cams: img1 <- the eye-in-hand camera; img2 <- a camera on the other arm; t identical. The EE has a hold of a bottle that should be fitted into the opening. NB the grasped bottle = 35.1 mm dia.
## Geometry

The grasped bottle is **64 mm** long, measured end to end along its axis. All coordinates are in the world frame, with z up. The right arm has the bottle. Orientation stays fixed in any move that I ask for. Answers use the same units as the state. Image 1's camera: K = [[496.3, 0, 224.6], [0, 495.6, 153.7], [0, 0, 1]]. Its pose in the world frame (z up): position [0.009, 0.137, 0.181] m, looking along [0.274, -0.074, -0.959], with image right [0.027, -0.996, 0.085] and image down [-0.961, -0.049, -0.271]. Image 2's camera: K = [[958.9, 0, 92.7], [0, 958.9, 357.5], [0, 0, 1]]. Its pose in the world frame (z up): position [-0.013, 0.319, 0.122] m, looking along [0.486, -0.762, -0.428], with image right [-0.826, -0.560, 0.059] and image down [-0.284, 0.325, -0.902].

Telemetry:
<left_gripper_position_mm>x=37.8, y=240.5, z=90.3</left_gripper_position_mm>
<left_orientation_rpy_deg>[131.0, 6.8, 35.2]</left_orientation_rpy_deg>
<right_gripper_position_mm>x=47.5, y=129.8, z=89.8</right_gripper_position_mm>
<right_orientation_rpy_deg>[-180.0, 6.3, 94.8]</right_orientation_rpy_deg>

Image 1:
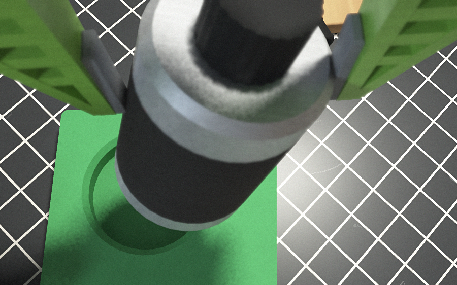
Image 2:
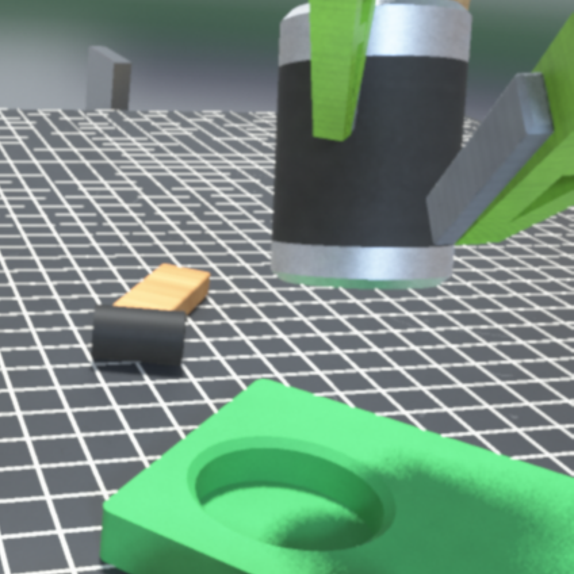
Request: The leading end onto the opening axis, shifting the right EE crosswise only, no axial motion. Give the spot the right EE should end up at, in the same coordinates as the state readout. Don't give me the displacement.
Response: x=50.1, y=142.2, z=89.8
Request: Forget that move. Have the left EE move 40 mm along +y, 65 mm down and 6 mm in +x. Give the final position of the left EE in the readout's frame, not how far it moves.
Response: x=43.8, y=280.5, z=25.3
